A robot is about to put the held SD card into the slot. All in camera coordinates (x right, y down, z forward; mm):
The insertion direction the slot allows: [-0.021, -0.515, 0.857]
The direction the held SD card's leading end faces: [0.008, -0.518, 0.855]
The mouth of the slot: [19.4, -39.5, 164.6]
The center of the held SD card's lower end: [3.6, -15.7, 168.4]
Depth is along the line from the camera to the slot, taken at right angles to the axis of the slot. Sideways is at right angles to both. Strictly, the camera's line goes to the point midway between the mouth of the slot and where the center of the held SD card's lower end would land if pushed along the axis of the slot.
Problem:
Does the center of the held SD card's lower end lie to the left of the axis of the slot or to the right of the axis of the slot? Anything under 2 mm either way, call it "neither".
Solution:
left

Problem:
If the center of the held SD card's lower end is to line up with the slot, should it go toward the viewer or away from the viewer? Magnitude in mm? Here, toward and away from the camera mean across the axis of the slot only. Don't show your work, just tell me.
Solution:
toward, 17.9 mm

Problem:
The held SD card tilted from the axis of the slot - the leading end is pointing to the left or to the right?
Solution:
right
